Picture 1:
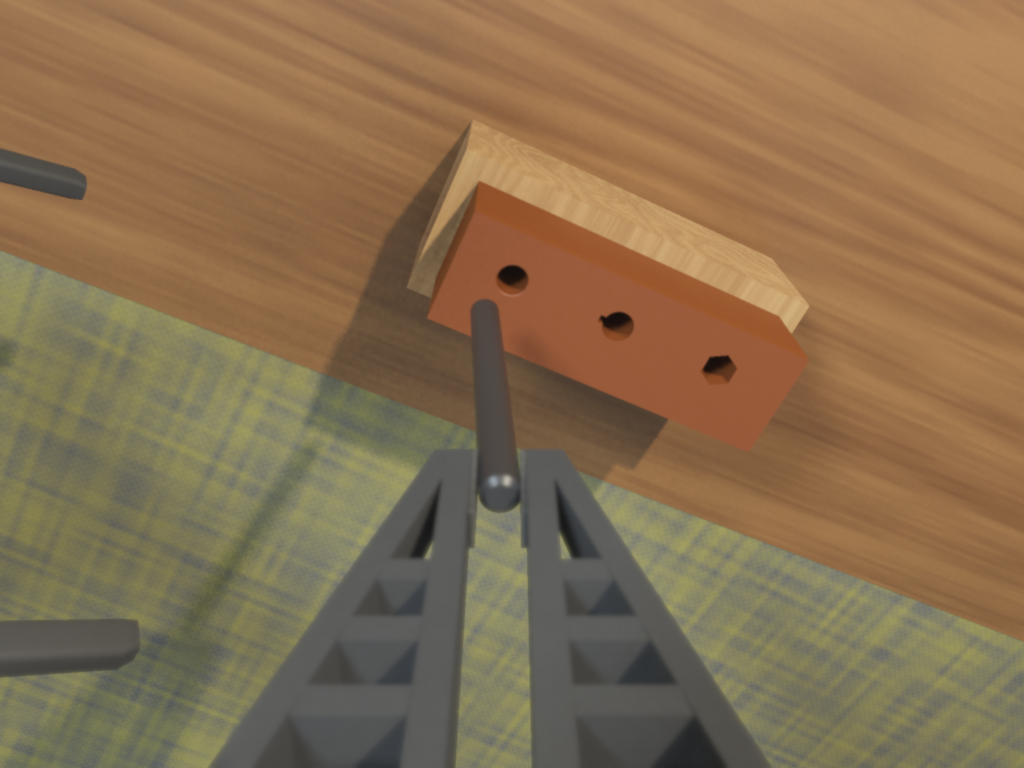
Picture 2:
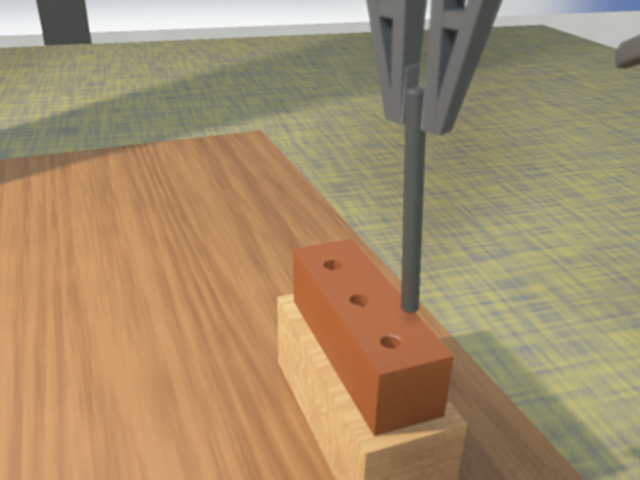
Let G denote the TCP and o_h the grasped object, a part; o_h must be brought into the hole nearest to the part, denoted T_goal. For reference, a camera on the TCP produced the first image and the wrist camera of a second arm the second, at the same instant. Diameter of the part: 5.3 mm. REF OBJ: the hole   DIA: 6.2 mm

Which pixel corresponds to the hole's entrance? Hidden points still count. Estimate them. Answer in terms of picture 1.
x=512, y=280

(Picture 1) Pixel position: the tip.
x=484, y=310

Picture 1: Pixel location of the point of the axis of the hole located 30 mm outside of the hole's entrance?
x=512, y=342

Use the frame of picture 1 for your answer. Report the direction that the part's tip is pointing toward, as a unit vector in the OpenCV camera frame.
[-0.06, -0.43, 0.90]

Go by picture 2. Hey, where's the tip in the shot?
x=409, y=309

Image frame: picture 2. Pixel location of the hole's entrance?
x=390, y=341

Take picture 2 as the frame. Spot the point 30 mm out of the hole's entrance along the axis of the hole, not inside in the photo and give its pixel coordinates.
x=398, y=255

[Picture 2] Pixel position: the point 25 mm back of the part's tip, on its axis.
x=412, y=231

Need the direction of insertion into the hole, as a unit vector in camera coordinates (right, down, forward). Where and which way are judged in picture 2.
[-0.02, 0.87, 0.49]

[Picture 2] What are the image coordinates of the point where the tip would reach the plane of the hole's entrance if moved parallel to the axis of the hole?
x=405, y=348

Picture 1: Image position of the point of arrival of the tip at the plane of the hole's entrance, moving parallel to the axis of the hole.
x=486, y=284

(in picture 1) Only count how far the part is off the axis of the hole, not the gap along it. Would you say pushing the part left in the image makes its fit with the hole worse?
Yes

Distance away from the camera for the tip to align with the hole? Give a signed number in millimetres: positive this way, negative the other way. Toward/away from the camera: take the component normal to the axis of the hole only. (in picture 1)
-1

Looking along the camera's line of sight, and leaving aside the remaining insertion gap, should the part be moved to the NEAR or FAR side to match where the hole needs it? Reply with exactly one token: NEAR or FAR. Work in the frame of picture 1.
NEAR

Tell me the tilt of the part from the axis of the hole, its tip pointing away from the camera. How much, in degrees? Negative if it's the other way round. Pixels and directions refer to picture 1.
1

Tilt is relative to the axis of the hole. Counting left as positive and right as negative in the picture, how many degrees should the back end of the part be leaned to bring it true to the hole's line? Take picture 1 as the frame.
3°
